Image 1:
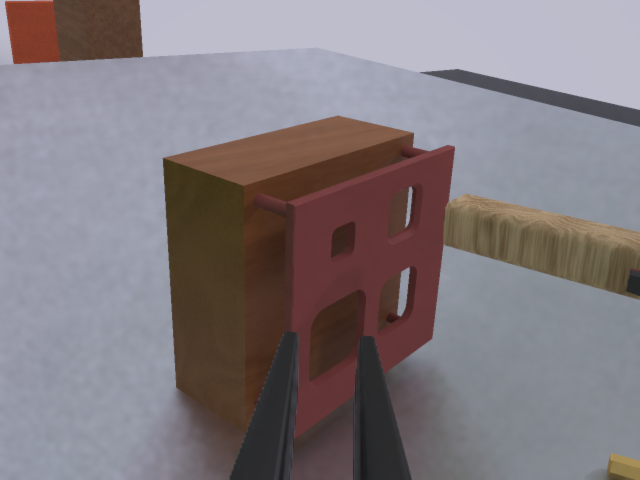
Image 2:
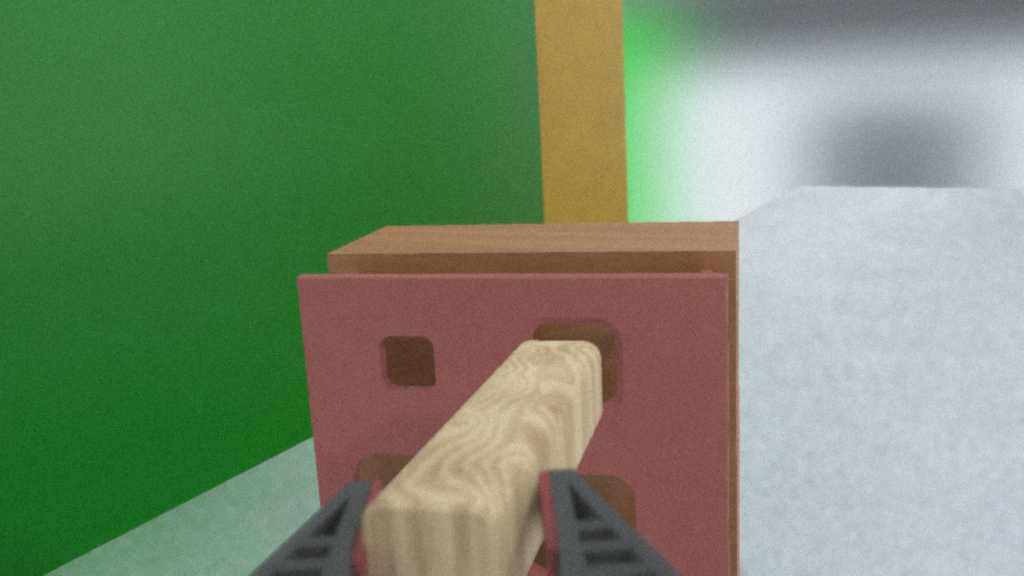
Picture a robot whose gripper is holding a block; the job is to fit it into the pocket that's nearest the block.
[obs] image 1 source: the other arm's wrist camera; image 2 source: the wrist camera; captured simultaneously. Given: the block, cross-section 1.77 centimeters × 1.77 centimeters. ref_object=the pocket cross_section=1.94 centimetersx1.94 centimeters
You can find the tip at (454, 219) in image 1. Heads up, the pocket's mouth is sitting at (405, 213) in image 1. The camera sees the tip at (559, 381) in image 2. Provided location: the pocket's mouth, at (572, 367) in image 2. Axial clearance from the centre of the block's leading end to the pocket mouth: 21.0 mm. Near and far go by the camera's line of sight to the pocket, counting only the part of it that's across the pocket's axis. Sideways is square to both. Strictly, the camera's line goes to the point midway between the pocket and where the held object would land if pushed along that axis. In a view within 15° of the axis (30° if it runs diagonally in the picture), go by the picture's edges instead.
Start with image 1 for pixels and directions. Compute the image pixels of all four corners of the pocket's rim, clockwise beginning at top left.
(393, 196), (421, 185), (416, 229), (389, 243)
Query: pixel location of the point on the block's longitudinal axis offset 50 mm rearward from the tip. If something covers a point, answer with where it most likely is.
(587, 252)
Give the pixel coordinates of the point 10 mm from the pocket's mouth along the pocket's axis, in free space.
(427, 220)
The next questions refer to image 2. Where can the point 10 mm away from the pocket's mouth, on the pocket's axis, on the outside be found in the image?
(564, 380)
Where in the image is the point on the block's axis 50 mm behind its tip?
(501, 466)
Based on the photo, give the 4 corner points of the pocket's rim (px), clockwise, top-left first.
(528, 325), (613, 326), (616, 408), (532, 406)
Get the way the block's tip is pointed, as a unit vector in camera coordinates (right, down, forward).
[0.23, -0.18, 0.96]
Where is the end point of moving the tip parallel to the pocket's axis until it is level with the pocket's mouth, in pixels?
(576, 352)
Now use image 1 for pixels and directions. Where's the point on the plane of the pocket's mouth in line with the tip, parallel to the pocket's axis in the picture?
(408, 204)
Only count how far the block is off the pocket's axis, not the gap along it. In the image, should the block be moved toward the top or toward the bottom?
Bottom
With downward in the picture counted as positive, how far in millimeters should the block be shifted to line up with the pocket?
+3.6 mm
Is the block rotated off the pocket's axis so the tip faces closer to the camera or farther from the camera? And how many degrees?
Farther, 1 degree
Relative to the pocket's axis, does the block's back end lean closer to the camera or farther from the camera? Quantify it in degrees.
Closer, 1 degree
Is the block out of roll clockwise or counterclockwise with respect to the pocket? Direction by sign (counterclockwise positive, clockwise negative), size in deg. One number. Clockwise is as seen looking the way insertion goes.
0
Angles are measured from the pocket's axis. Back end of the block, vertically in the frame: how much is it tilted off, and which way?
3°, up
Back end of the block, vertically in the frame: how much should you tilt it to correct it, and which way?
3°, down
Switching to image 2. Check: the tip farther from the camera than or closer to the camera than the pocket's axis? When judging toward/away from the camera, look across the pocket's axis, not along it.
Closer
